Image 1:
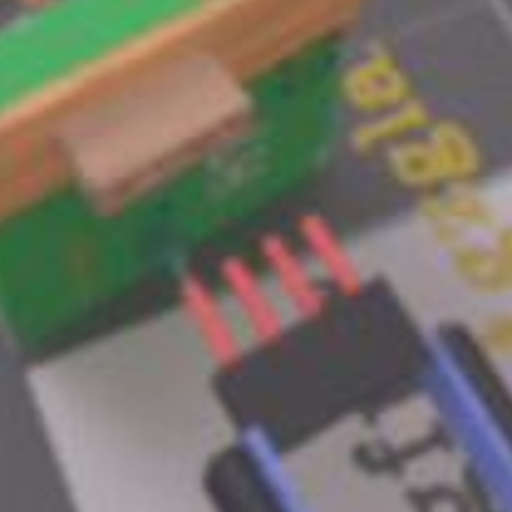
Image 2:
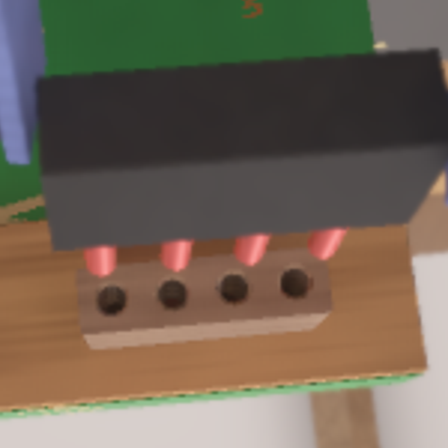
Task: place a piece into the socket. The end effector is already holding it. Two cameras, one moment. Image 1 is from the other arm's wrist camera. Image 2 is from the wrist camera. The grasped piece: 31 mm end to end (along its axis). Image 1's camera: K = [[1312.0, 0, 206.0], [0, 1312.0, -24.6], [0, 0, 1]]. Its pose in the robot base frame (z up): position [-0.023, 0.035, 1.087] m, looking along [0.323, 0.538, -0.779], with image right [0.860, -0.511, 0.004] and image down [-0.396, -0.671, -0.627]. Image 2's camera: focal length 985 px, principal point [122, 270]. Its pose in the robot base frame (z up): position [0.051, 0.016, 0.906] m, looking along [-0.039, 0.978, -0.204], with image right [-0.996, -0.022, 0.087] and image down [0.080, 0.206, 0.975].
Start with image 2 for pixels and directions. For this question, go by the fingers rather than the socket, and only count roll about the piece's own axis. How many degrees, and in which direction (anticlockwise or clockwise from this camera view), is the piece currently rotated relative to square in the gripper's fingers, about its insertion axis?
11°, anticlockwise

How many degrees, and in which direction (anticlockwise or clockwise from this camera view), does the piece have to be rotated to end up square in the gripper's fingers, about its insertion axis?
11°, clockwise

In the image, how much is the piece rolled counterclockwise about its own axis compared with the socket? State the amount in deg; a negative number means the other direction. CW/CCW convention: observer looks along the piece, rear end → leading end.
0

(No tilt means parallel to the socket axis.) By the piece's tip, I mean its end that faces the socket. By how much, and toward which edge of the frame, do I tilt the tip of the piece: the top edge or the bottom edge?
9° toward the top edge

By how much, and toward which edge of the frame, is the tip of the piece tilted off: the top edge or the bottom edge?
9° toward the bottom edge

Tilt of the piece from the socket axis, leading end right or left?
left

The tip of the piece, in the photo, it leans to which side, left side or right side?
left
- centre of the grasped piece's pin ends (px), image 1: [250, 252]
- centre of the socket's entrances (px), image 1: [177, 158]
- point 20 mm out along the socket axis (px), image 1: [241, 242]
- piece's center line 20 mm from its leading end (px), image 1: [313, 355]
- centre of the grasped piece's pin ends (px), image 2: [211, 253]
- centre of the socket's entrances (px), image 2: [203, 290]
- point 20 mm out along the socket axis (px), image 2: [211, 257]
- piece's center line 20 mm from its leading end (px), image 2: [231, 169]
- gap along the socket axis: 22.5 mm
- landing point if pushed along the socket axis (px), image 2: [202, 291]
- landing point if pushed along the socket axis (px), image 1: [177, 157]
